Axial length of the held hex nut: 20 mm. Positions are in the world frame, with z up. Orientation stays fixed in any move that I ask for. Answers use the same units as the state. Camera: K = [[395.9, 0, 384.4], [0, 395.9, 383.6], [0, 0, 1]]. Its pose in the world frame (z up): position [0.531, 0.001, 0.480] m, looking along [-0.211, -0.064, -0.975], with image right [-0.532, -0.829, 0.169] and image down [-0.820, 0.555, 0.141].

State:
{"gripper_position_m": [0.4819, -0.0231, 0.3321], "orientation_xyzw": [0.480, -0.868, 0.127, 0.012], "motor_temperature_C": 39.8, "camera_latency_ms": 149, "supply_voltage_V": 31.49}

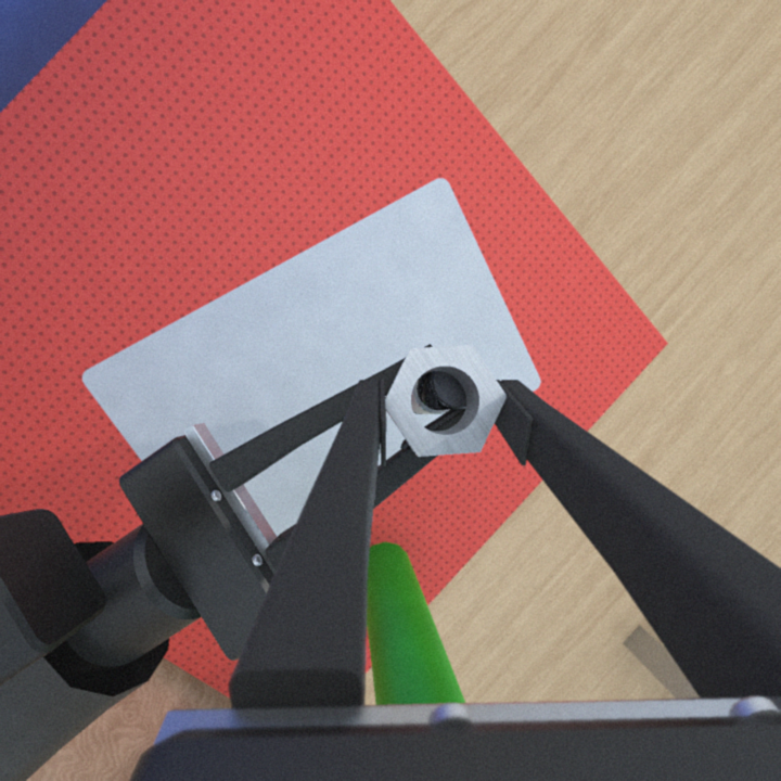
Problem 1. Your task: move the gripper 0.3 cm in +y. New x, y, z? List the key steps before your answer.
Now at [0.4819, -0.0231, 0.3321]
Move by [0.0000, 0.0030, 0.0000]
x: 0.4819 + 0.0000 = 0.4819
y: -0.0231 + 0.0030 = -0.0201
z: 0.3321 + 0.0000 = 0.3321
So: [0.4819, -0.0201, 0.3321]

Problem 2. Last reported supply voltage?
31.49 V
